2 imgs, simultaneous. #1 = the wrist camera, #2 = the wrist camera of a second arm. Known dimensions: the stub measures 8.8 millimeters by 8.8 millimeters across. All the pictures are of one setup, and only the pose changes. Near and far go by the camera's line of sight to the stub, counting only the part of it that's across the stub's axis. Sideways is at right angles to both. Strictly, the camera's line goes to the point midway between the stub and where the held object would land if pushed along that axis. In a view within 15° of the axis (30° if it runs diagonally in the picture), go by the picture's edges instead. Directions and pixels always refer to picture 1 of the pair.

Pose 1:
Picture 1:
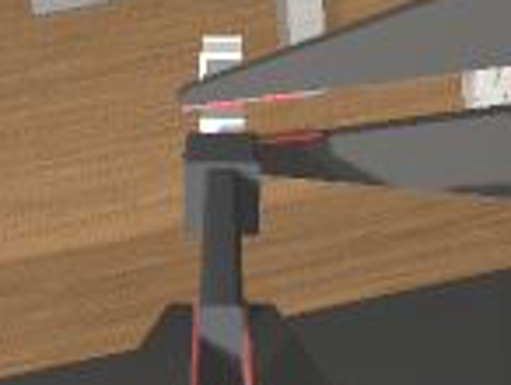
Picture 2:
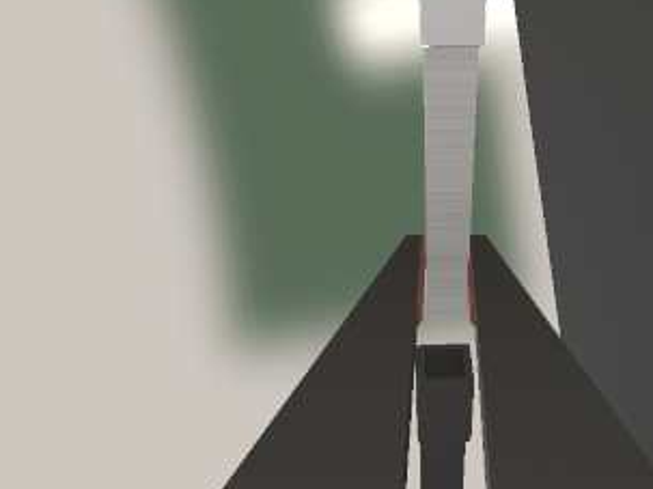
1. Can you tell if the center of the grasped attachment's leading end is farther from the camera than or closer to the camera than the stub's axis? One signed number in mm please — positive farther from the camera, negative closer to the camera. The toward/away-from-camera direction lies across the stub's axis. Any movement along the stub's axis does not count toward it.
0.0
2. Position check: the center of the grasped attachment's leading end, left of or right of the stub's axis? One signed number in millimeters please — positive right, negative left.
0.0
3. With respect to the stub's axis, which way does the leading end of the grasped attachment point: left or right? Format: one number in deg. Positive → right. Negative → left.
0.0
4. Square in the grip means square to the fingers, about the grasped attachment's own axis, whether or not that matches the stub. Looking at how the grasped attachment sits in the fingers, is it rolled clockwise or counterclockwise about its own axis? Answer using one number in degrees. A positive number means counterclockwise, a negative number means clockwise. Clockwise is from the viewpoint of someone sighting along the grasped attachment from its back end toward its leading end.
0.0
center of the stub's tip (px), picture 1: (221, 138)
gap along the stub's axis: 18.5 mm

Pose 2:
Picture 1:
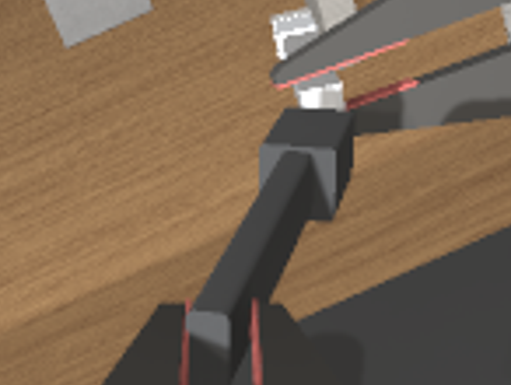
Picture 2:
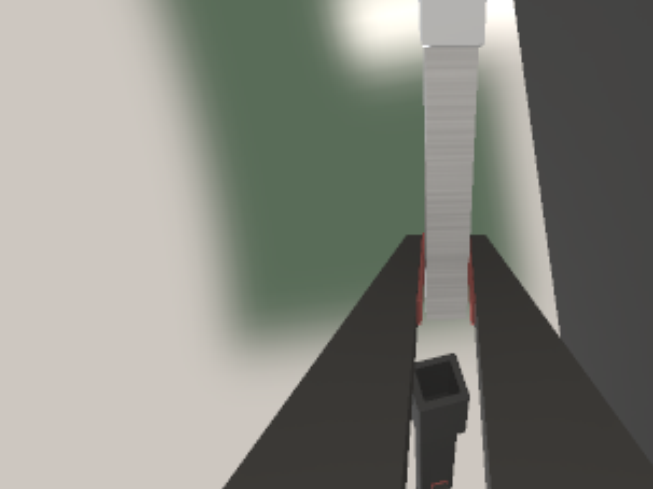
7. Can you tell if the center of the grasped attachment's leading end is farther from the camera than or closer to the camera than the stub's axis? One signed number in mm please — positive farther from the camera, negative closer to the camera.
-1.9
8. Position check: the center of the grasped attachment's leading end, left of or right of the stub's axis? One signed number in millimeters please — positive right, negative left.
-3.5
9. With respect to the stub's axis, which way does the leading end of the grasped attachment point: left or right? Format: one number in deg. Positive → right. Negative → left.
15.7
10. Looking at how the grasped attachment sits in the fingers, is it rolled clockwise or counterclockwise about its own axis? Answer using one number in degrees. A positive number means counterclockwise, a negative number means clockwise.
0.5
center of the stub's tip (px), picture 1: (323, 107)
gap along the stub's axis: 28.8 mm

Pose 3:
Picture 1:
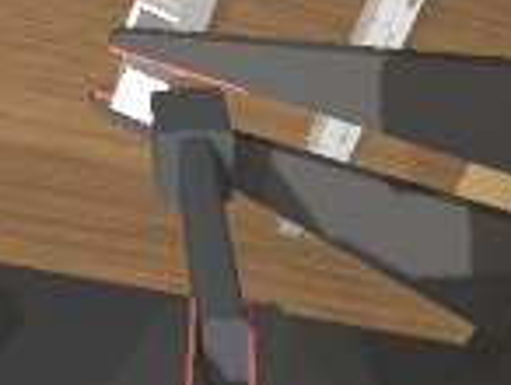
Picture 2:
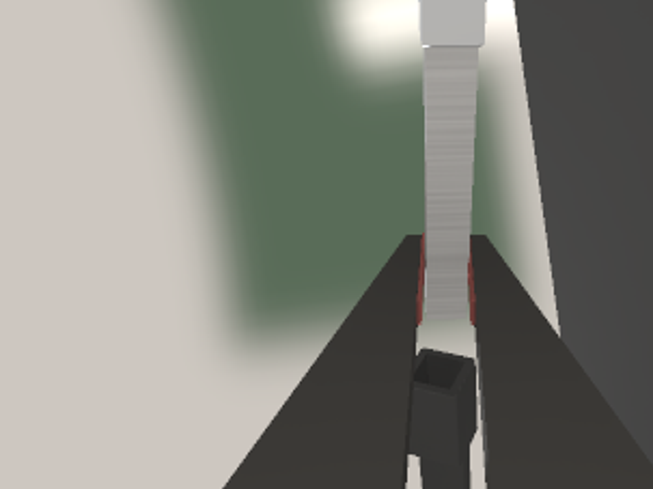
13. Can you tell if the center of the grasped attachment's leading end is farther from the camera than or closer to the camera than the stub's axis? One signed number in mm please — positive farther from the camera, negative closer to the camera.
1.0
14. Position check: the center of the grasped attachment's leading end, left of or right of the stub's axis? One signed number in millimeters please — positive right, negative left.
9.8
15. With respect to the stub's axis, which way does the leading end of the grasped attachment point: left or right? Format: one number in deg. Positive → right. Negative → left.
-4.4
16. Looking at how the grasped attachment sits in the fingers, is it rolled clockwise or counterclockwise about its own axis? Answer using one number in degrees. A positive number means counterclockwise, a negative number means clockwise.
-0.3
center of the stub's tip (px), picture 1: (139, 96)
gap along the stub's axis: 10.7 mm

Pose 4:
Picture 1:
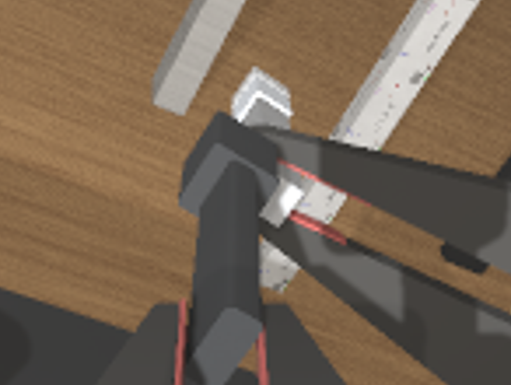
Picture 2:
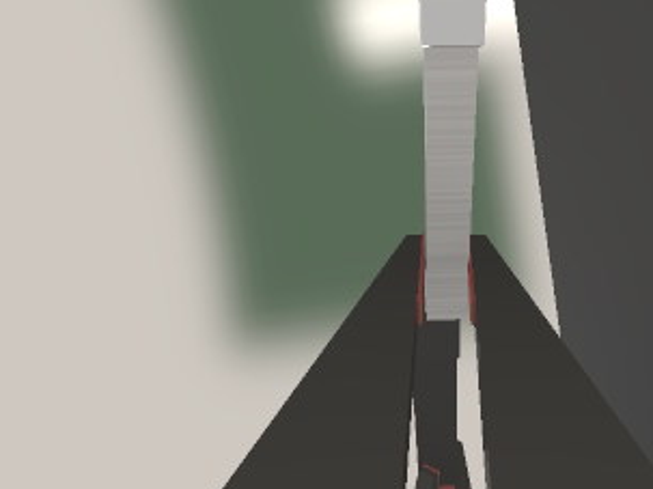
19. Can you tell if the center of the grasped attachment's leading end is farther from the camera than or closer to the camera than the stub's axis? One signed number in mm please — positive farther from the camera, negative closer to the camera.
-9.9
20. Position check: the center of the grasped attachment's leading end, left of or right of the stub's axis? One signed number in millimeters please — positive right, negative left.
-7.9
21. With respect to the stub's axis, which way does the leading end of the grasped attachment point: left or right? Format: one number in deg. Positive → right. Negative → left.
1.1
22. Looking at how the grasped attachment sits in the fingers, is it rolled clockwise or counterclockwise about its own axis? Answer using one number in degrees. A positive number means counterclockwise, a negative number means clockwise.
-31.7
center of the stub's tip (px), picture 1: (273, 198)
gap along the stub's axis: 1.0 mm
